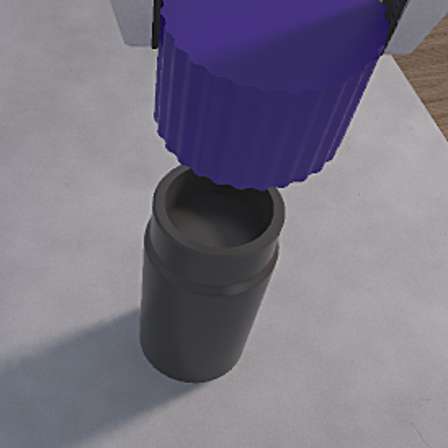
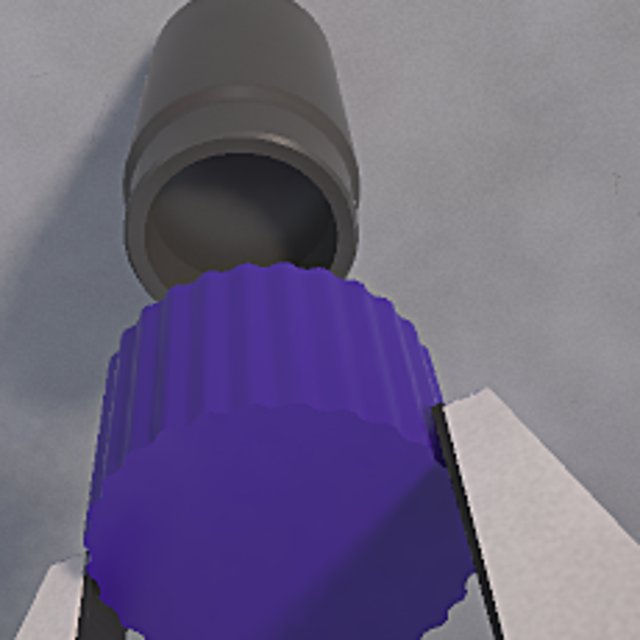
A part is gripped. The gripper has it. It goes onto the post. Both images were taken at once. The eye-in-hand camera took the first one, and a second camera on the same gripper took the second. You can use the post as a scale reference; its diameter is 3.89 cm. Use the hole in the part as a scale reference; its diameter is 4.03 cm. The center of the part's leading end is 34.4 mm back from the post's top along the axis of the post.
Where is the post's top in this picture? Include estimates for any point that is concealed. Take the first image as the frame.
(219, 204)
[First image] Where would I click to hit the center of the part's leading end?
(248, 115)
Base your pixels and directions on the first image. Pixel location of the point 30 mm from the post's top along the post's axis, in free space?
(237, 115)
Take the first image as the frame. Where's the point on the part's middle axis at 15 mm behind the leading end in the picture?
(262, 56)
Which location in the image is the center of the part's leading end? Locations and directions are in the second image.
(268, 398)
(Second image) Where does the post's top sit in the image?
(240, 239)
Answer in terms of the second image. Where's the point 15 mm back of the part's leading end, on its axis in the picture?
(275, 485)
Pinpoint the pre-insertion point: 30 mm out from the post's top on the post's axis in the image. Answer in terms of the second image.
(239, 352)
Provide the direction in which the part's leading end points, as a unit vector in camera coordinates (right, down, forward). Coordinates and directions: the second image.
[0.04, -0.44, 0.90]
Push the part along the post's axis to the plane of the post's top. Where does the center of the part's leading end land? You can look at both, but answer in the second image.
(263, 260)
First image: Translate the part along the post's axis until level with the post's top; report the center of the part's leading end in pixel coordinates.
(225, 218)
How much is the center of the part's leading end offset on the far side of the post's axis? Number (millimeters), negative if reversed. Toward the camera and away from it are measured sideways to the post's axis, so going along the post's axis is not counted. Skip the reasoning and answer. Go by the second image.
4.1
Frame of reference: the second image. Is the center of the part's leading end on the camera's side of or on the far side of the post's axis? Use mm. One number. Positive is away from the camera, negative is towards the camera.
4.1
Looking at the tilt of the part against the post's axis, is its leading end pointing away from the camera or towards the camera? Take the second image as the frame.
towards
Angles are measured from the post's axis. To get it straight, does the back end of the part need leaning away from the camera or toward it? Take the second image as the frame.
Toward the camera
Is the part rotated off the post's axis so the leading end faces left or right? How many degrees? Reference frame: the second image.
1° left
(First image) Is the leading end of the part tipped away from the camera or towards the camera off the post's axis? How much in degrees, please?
3° away
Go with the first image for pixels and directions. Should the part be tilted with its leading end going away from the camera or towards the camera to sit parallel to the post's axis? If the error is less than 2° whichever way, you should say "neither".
towards
